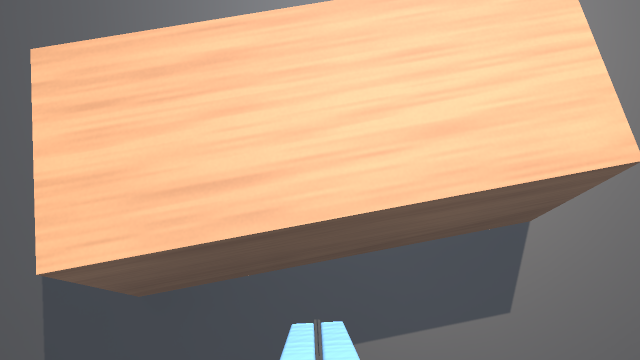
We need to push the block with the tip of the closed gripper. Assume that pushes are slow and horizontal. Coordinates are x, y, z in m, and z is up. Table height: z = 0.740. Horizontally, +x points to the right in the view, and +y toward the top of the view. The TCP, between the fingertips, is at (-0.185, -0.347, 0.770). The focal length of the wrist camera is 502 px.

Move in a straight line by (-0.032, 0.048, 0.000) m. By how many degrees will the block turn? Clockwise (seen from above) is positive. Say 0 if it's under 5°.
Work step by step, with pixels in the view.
The push goes from (318, 344) to (202, 158).
In the view, it goes mostly up.
The center of mass is at (324, 150).
The push's line passes left of the center of mass.
Pushing up, left of the center of mass, turns it clockwise.
Answer: 27
